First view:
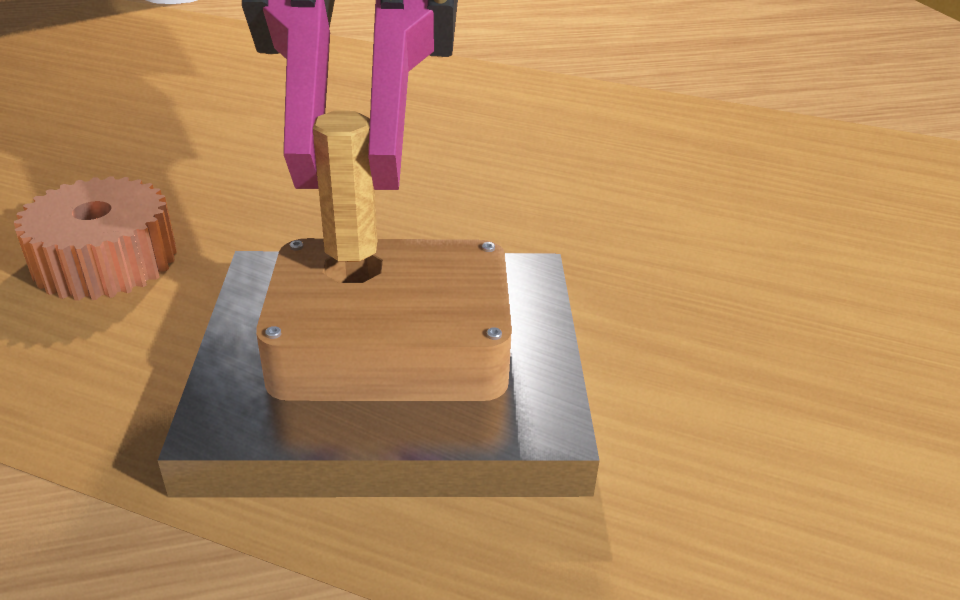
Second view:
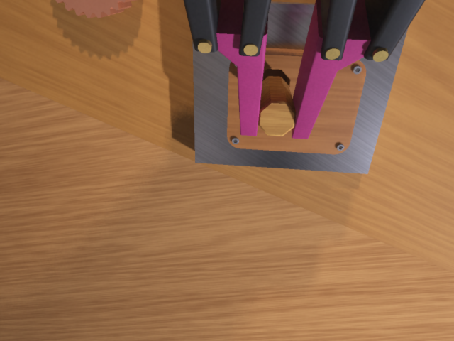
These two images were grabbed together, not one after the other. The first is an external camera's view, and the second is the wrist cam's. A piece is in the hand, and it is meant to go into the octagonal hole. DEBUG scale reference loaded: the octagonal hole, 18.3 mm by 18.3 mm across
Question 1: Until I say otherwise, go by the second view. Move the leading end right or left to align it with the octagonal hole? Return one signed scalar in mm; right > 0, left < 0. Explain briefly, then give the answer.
Leading end at (273, 90), octagonal hole at (272, 85)
Gap along the axis ≈ 7.2 mm
Pushed straight in, it lands at (272, 87)
Its miss has a component of 0.3 px left
Scale that way ≈ 1.78 px/mm
Offset = 0.3 / 1.78 = 0.2 mm
So: 0.2
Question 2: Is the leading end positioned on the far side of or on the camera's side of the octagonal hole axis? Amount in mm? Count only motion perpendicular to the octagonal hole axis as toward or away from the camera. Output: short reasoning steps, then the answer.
The second view: leading end at (273, 90), octagonal hole at (272, 85)
The first view: leading end at (351, 249), octagonal hole at (353, 266)
Let g be the gap along the axis, d the offset away from the second view's camera, and s the offset to the right in the second view
s ≈ -0.2 mm
In the second view it looks 2.7 mm out along the axis: 0.27 g + 0.96 d = 2.7
In the first view it looks 5.5 mm out along the axis: 0.83 g - 0.56 d + 0.05 s = 5.5
Solving: g = 7.2 mm, d = 0.8 mm
So: Far side, 0.8 mm
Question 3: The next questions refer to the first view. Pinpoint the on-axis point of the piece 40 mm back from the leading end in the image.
(342, 134)
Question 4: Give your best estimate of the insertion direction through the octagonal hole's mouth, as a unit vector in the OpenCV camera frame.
[-0.03, 0.80, 0.60]
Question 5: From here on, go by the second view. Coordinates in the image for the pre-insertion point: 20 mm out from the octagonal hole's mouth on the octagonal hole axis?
(274, 96)
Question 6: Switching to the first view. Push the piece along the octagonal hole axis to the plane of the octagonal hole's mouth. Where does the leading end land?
(352, 267)
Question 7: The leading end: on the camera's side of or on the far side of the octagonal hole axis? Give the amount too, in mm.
Camera's side, 0.8 mm
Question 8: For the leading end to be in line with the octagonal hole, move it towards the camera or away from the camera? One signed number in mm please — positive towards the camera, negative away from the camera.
-0.8
